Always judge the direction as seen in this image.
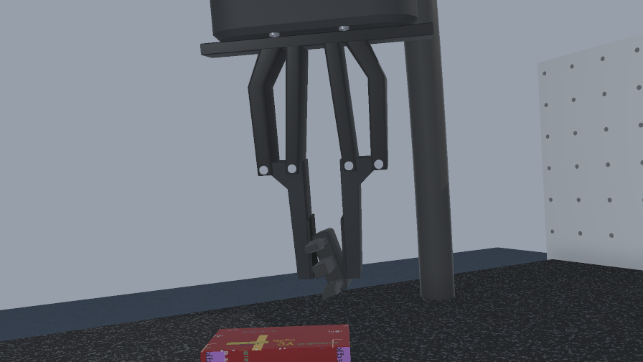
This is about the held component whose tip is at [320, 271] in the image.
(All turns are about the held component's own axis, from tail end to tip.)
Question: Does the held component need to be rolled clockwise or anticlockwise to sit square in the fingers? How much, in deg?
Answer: Clockwise, 18°
